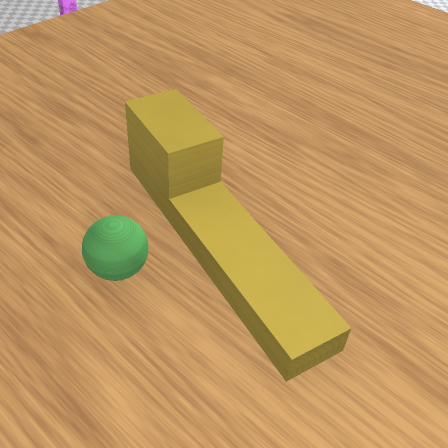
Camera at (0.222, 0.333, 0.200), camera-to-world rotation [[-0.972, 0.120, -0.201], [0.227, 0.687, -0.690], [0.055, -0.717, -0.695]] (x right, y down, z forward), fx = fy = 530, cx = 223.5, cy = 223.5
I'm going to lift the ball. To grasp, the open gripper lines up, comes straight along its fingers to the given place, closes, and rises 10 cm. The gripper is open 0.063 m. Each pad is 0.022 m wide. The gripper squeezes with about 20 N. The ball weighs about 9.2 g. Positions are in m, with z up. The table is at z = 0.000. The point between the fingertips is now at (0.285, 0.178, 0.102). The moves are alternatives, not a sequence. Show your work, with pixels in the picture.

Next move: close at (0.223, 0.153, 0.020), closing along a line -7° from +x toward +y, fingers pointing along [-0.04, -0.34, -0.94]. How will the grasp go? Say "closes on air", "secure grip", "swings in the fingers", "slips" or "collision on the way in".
Open fingertips: (44, 237) and (180, 233)
Their height above the table: 0.020 m
Way in: clear.
The fingers overlap it by 0.013 m from their tips.
Width at the pads: 0.029 m
Once gripped, the pads press on it about 10° from head-on.
Weight: about 9.2 g
Center of mass: (115, 248)
The pads can hold that.
Answer: secure grip

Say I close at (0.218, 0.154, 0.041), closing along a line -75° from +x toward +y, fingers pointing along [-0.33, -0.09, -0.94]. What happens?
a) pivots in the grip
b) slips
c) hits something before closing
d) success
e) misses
Open fingertips: (99, 161) and (148, 248)
Their height above the table: 0.041 m
Way in: clear.
Between the pads: nothing. They close 0.007 m short of it.
Answer: e

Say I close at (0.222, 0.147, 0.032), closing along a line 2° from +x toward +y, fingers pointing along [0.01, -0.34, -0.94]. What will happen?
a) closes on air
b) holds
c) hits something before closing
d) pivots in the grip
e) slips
Open fingertips: (42, 218) and (180, 200)
Their height above the table: 0.032 m
Way in: clear.
The fingers overlap it by 0.003 m from their tips.
They meet a corner or a slope.
That's too steep for friction to hold.
Answer: e

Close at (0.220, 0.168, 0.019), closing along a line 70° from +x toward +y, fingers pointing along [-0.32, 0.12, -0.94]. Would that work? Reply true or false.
Open fingertips: (103, 315) and (140, 213)
Their height above the table: 0.019 m
Way in: clear.
The fingers overlap it by 0.015 m from their tips.
Width at the pads: 0.029 m
Once gripped, the pads press on it head-on.
Weight: about 9.2 g
Center of mass: (115, 248)
The pads can hold that.
Answer: true

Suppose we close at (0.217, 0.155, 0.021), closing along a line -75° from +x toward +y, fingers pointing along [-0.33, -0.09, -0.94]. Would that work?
Open fingertips: (106, 193) and (154, 281)
Their height above the table: 0.021 m
Way in: clear.
The fingers overlap it by 0.012 m from their tips.
Width at the pads: 0.029 m
Once gripped, the pads press on it about 10° from head-on.
Weight: about 9.2 g
Center of mass: (115, 248)
The pads can hold that.
Answer: Yes.

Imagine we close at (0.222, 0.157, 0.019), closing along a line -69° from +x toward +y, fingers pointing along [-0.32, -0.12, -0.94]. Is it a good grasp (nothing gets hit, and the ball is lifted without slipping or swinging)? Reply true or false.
Open fingertips: (90, 203) and (150, 287)
Their height above the table: 0.019 m
Way in: clear.
The fingers overlap it by 0.013 m from their tips.
Width at the pads: 0.029 m
Once gripped, the pads press on it about 10° from head-on.
Weight: about 9.2 g
Center of mass: (115, 248)
The pads can hold that.
Answer: true

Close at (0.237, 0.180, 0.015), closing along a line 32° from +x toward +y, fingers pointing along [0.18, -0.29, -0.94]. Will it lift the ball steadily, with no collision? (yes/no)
Open fingertips: (21, 332) and (143, 254)
Their height above the table: 0.015 m
Way in: a finger hits the ball at (133, 228).
Answer: no
